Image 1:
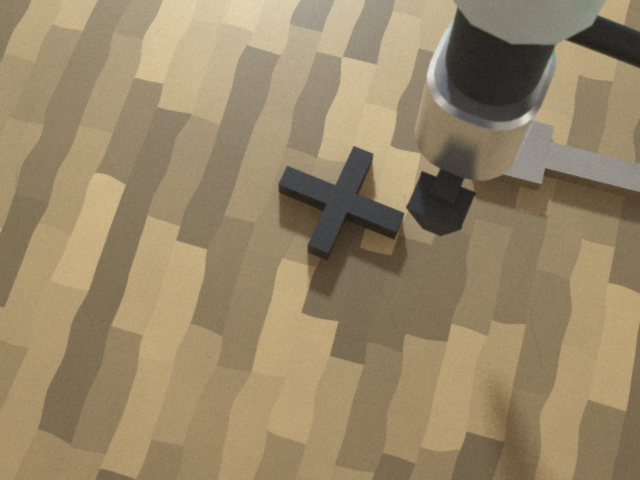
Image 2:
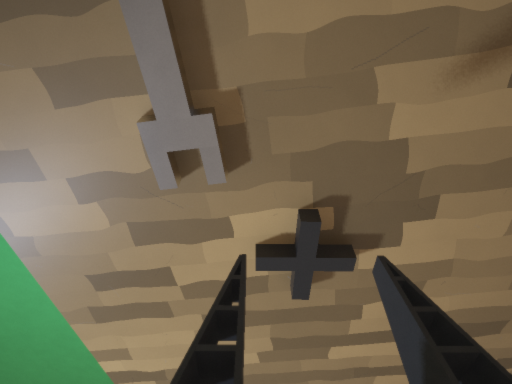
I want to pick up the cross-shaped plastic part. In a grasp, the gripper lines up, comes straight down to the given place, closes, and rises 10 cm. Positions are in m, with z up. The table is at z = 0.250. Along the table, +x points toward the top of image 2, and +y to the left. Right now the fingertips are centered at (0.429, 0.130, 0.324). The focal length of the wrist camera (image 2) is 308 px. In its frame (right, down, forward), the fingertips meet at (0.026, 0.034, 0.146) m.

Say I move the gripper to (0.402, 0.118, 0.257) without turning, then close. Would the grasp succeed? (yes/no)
yes
